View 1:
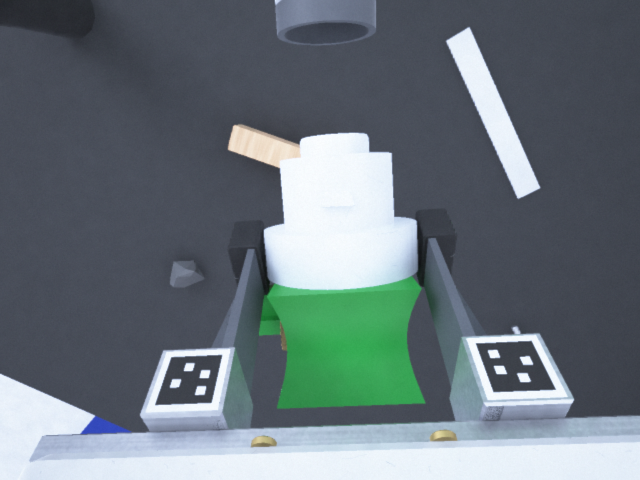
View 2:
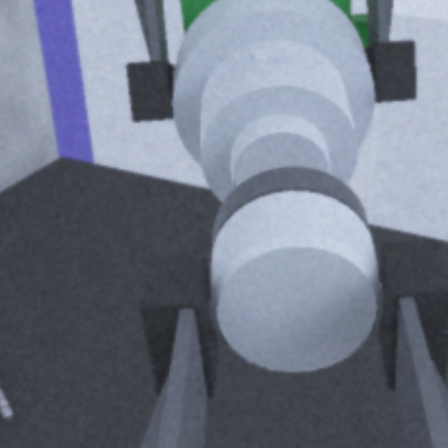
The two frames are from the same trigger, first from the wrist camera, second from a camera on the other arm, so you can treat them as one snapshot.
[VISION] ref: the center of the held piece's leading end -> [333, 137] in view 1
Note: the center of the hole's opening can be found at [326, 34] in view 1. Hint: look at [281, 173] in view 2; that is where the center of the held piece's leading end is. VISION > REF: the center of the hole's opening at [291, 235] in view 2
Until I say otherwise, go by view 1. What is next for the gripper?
Swing the held piece's tail end 5.0 degrees away from the viewer, pivoting on its tip. Shift the held piece 1.1 mm to the left and 3.4 mm toward the viewer. Then push it straight in.
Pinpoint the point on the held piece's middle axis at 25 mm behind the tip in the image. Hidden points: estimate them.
[338, 213]
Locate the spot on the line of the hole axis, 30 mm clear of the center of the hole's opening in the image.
[330, 136]
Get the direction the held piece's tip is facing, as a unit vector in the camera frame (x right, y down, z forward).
[-0.07, -0.99, -0.14]
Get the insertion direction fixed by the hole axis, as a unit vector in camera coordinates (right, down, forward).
[-0.05, -0.97, -0.23]
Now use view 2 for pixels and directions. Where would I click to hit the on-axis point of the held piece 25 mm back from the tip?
[274, 116]
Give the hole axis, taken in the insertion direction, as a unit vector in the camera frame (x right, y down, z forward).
[0.01, 0.62, -0.78]
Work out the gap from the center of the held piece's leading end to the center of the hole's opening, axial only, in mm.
30.4 mm
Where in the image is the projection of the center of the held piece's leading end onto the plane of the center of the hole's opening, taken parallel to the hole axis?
[286, 250]
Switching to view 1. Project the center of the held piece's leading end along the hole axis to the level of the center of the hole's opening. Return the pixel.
[330, 36]
